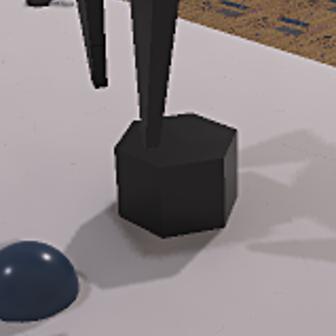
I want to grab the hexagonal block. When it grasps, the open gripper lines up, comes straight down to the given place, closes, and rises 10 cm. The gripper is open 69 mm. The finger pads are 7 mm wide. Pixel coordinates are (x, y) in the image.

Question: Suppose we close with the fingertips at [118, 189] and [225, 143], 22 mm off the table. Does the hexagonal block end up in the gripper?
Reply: Yes
